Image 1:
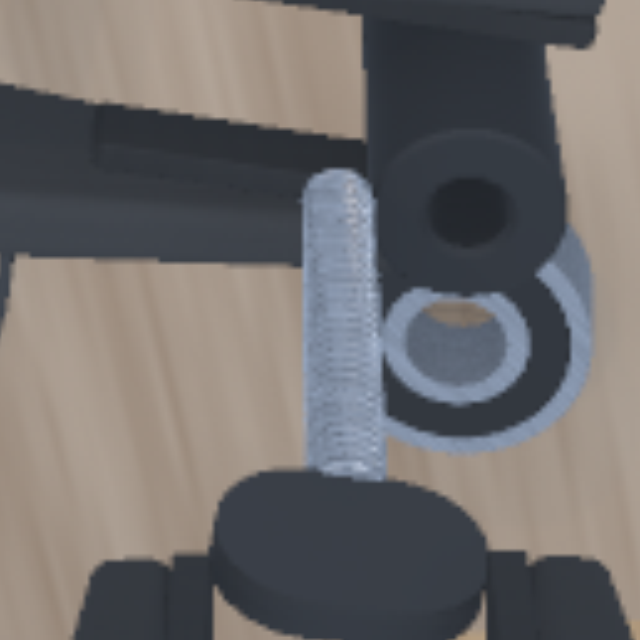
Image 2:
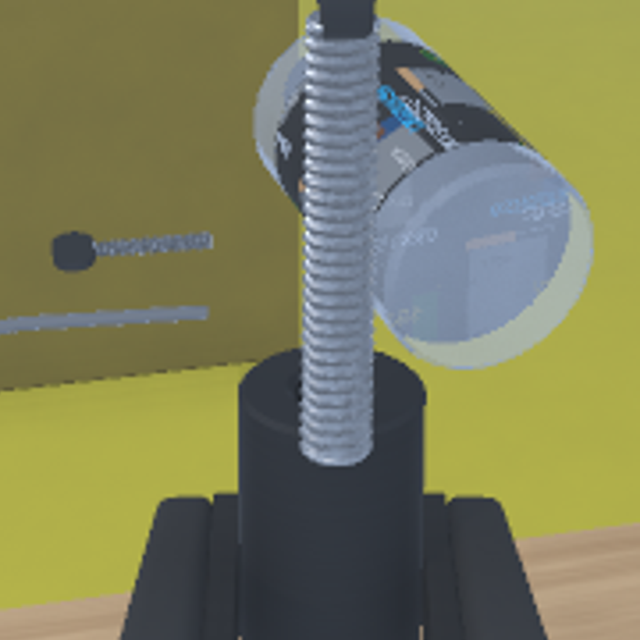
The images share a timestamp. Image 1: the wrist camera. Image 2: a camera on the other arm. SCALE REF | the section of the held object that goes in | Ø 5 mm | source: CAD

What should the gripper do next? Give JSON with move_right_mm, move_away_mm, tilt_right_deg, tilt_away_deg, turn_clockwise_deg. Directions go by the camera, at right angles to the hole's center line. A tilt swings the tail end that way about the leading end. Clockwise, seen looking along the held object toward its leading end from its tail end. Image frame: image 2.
{"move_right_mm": -0.3, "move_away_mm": 9.1, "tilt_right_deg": -1, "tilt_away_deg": -1, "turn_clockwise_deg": 0}
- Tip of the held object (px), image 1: (337, 197)
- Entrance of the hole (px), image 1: (468, 217)
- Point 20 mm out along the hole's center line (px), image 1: (485, 397)
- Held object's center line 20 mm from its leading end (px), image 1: (343, 379)
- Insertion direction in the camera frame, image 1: [0.01, -0.42, 0.91]
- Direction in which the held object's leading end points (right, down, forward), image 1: [0.00, -0.43, 0.90]
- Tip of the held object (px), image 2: (336, 449)
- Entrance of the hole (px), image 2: (331, 386)
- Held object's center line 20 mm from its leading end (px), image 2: (340, 177)
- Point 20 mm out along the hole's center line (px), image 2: (333, 129)
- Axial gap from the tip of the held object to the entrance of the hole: 0.2 mm
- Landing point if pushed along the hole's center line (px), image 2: (336, 451)
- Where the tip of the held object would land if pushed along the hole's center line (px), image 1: (337, 196)
